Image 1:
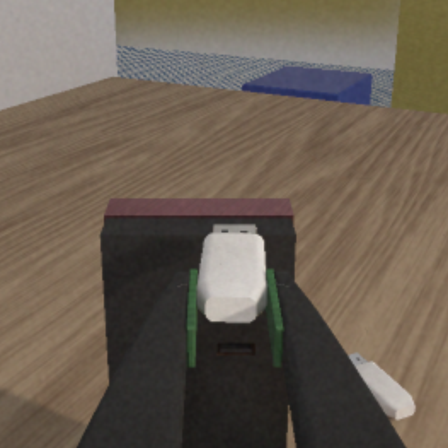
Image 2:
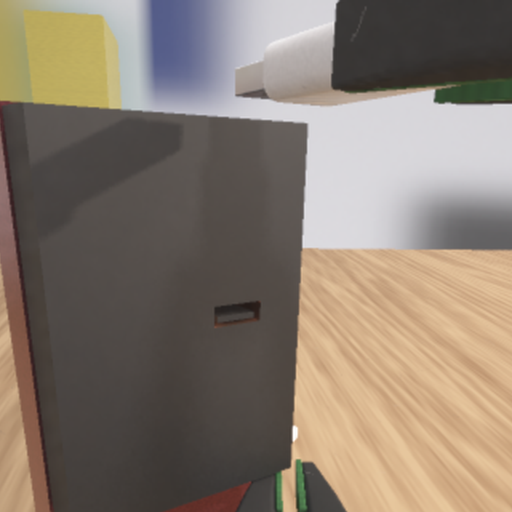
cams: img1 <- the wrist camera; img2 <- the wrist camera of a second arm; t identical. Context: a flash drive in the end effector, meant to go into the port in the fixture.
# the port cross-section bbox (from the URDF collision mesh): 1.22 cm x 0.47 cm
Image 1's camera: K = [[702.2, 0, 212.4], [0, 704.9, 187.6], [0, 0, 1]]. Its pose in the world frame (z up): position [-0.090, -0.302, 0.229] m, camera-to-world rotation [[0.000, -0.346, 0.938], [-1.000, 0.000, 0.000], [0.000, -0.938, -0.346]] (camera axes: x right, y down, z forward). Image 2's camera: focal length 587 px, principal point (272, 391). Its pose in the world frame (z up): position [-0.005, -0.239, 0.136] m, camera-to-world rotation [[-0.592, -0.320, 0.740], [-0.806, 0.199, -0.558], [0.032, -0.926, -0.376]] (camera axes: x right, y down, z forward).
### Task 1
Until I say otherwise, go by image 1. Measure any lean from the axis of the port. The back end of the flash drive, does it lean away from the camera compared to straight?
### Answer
No
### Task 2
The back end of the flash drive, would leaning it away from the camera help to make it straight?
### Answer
Yes
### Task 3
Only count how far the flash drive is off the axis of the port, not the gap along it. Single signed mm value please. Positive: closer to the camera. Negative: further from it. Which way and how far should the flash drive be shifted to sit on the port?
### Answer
-44.9
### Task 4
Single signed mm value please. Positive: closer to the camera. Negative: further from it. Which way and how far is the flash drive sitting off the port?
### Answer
44.9
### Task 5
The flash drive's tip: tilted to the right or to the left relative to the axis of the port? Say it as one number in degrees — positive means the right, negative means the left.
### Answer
2
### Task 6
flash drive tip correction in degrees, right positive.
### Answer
-2
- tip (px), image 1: (234, 231)
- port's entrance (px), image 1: (236, 349)
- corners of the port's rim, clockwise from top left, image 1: (216, 343), (255, 343), (255, 355), (216, 355)
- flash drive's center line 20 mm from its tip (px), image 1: (233, 259)
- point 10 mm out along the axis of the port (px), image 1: (237, 367)
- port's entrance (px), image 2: (237, 314)
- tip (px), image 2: (262, 85)
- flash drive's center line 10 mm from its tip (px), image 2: (294, 77)
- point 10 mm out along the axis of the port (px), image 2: (263, 324)
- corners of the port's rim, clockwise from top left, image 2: (214, 306), (260, 300), (260, 320), (214, 328)
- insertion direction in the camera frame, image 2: [-0.59, -0.32, 0.74]
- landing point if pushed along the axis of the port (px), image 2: (234, 88)
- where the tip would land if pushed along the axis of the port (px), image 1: (233, 219)
